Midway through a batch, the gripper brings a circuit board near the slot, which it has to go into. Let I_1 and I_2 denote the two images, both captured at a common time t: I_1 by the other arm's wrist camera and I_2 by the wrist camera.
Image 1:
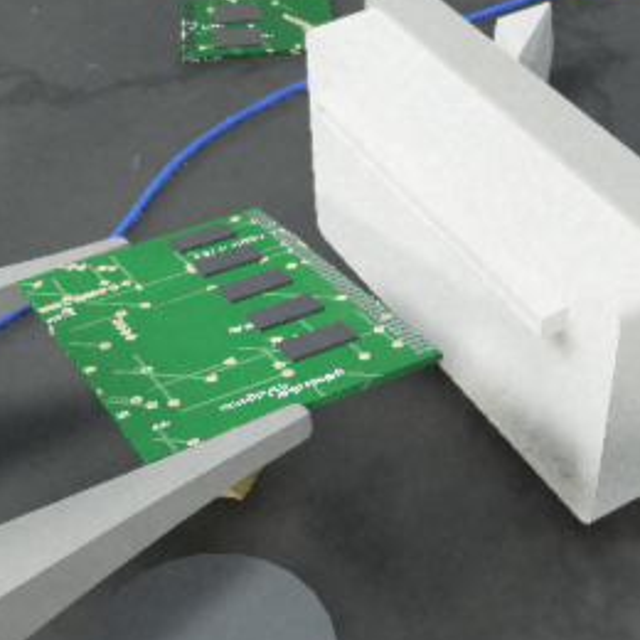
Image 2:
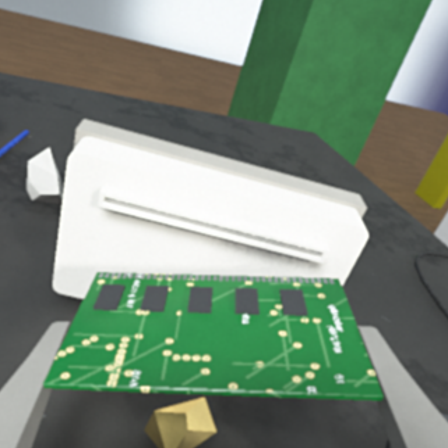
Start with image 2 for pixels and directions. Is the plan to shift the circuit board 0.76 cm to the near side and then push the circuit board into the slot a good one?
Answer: No. Tilt the circuit board's rear end 4 degrees to the far side, pivoting on its leading end. Roll it 15 degrees clockwise, as seen from its rear end. Then make that move, and push it straight in.
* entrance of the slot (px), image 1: (416, 206)
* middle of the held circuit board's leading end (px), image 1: (340, 274)
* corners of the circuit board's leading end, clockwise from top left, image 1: (261, 209), (437, 347), (438, 355), (262, 215)
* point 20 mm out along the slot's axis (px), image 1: (332, 241)
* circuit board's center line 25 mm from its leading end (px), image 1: (227, 312)
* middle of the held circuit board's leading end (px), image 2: (216, 276)
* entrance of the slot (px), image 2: (216, 228)
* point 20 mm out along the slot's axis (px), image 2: (215, 257)
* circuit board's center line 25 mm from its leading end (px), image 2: (214, 318)
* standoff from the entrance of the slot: 1.99 cm
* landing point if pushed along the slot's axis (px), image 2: (216, 247)
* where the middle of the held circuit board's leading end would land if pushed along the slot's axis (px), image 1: (422, 239)
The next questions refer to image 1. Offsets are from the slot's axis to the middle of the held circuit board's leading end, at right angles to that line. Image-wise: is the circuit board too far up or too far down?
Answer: Too far down
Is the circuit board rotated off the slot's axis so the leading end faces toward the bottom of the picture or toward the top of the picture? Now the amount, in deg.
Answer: down, 4 degrees
